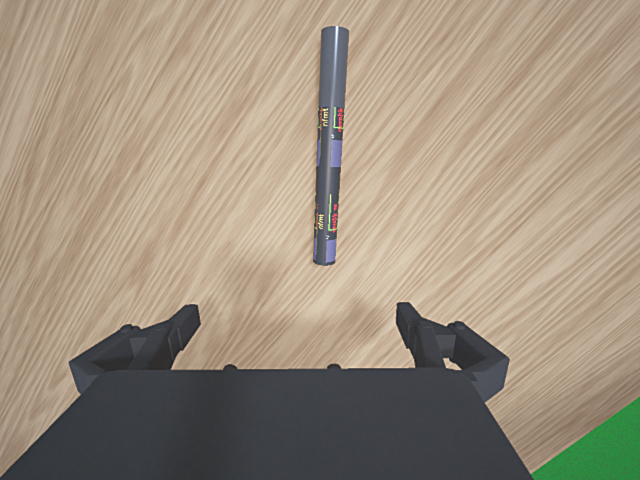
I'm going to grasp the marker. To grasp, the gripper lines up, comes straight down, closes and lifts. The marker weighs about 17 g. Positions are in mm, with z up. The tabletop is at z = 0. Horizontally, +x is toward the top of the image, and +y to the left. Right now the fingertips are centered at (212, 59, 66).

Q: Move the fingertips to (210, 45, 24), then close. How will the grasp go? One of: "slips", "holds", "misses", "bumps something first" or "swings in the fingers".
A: misses

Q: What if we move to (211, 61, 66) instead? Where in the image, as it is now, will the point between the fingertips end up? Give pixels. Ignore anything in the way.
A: (293, 314)

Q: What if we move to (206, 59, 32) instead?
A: (301, 293)
